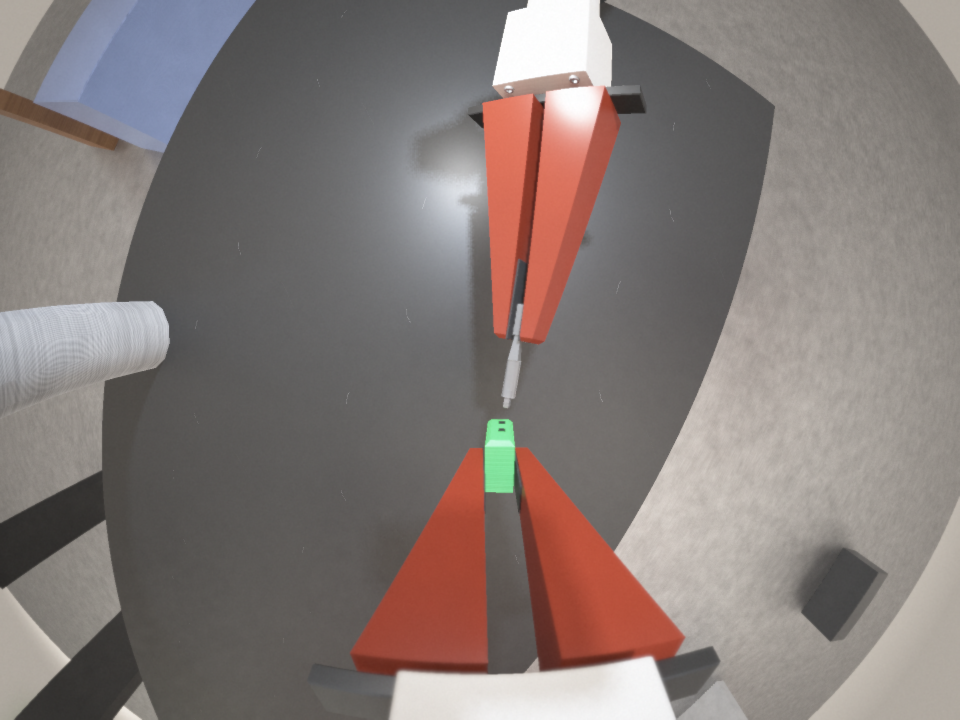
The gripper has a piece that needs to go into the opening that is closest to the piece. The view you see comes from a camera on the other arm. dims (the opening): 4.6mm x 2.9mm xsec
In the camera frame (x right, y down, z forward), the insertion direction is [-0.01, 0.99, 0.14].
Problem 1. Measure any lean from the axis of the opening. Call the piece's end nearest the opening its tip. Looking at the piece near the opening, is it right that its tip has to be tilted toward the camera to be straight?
No

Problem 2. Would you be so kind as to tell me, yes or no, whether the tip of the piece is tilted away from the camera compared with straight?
No

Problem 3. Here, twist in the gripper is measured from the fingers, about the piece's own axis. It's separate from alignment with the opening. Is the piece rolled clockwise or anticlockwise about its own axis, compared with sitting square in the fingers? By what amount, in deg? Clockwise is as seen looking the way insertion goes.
Unclear from this view: somewhere between 2 deg anticlockwise and 53 deg anticlockwise. I'd look again from closer, or from another side.

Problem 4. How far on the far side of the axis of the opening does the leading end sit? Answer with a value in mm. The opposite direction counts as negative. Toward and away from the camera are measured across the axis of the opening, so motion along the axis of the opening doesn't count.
-1.9

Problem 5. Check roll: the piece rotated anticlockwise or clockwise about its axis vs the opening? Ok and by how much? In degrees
Hard to tell from this view: probably between 30 deg clockwise and 20 deg anticlockwise. I'd look again from closer, or from another side.

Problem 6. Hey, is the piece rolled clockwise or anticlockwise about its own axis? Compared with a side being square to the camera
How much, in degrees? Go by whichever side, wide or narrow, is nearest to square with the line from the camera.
Unclear from this view: somewhere between 46 deg clockwise and 5 deg anticlockwise. I'd look again from closer, or from another side.

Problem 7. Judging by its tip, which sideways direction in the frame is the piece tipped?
Left

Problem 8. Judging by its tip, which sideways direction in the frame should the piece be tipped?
Right

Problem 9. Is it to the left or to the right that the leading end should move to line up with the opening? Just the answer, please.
Left

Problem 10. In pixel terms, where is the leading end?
(506, 407)

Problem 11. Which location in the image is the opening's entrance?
(501, 429)

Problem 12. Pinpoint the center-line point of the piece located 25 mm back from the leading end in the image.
(515, 351)

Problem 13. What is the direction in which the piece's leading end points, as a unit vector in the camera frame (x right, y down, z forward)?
[-0.16, 0.99, 0.06]

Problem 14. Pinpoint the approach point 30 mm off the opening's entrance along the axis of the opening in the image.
(503, 364)

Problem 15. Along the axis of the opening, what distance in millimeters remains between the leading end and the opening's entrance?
11.0 mm

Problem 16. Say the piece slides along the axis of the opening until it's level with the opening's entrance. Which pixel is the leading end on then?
(505, 431)
